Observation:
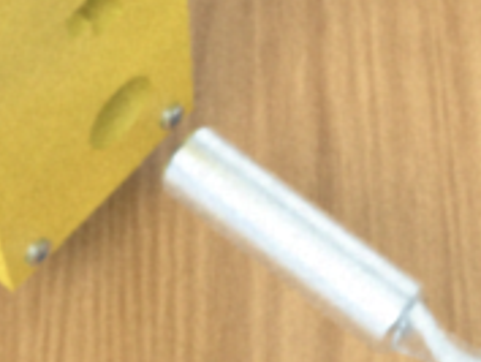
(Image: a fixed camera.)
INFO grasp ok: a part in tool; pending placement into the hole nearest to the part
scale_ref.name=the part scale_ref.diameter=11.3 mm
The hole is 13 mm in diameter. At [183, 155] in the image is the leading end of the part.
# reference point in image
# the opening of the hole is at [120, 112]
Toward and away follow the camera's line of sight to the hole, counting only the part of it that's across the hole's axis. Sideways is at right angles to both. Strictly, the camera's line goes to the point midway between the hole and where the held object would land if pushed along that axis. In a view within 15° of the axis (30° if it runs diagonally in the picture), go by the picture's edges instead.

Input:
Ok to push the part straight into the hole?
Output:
Yes. It's lined up and straight, so slide it straight in.
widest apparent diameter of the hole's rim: 91 px
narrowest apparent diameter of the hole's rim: 34 px
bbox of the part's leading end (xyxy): [161, 129, 203, 181]
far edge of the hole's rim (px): [133, 122]
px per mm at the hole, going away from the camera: 2.6
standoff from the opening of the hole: 11 mm
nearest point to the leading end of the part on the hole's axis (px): [179, 157]
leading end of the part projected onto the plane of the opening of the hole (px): [123, 110]
